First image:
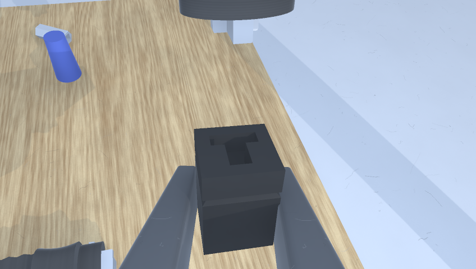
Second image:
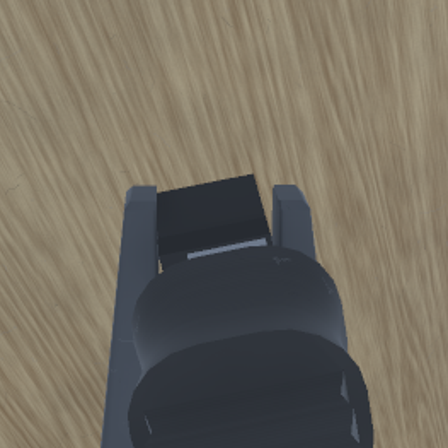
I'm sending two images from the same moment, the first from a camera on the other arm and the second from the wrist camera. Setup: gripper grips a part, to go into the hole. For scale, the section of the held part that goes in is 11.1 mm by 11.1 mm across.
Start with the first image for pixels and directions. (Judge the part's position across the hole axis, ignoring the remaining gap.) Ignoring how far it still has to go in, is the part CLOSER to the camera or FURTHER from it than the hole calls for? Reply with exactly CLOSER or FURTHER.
FURTHER
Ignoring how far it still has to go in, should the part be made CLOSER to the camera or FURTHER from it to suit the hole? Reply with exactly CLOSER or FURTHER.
CLOSER
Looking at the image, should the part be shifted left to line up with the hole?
No
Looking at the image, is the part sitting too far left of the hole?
Yes
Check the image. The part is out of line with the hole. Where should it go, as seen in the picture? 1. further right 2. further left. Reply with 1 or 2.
1
